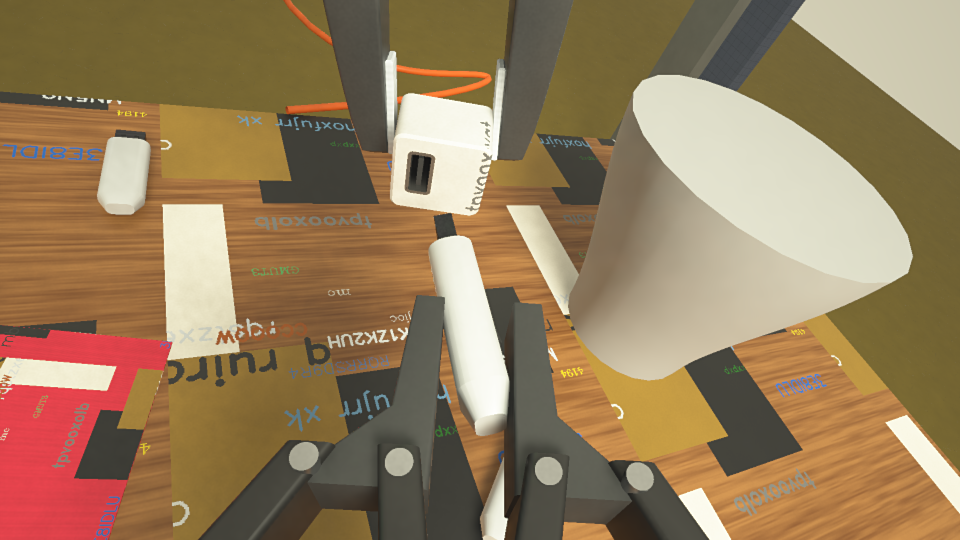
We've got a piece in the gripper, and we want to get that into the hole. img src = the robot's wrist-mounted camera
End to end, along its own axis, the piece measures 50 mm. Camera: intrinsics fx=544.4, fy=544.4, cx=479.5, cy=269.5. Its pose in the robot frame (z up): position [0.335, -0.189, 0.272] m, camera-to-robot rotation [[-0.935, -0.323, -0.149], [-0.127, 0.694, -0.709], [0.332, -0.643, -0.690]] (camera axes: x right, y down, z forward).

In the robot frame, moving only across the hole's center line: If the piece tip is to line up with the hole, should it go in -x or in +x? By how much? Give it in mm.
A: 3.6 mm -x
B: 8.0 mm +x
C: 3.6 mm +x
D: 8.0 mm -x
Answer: B
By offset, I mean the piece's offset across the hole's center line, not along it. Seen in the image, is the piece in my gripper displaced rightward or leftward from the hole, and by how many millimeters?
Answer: Rightward, 7.9 mm
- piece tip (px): (444, 229)
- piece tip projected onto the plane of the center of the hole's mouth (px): (449, 182)
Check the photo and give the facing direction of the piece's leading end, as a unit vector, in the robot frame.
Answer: [0.37, -0.93, 0.03]
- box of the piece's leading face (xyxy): [433, 211, 455, 246]
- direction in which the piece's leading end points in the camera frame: [-0.21, -0.78, 0.59]
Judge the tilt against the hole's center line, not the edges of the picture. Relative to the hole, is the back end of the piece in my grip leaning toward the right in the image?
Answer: Yes
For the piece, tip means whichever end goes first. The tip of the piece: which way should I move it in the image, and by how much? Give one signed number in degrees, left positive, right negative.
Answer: -14°
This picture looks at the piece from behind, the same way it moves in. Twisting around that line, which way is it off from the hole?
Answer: Counterclockwise.
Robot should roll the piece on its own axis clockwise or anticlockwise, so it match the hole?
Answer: clockwise
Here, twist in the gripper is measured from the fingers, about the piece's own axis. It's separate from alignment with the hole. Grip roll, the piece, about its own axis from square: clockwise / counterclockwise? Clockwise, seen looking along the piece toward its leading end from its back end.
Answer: counterclockwise
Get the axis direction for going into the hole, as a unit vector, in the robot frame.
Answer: [0.13, -0.99, 0.09]
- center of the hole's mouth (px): (419, 173)
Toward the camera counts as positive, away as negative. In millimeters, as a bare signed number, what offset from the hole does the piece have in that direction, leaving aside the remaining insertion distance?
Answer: -1.4
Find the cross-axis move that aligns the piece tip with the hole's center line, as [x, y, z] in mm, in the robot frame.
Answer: [8.0, 1.1, 0.0]
